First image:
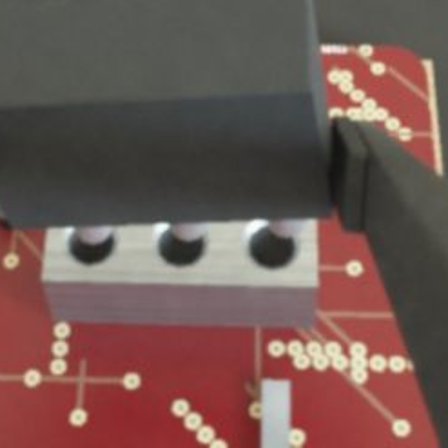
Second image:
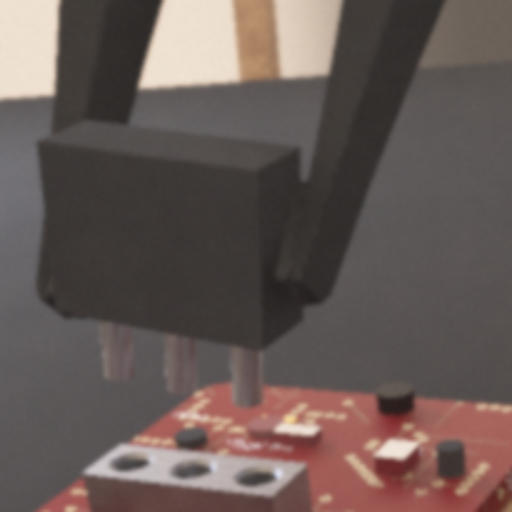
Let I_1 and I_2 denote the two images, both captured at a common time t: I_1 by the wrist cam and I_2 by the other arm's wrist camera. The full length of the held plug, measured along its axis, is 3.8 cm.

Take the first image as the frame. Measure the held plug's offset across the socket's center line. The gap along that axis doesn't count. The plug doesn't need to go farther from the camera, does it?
Yes, it does.
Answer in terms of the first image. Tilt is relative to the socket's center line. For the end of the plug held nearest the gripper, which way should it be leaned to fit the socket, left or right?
right
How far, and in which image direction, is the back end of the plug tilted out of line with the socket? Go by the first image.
6° to the left
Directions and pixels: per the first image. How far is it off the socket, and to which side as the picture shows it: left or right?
1.4 mm to the right
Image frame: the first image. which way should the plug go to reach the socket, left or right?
left
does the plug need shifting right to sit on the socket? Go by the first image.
no
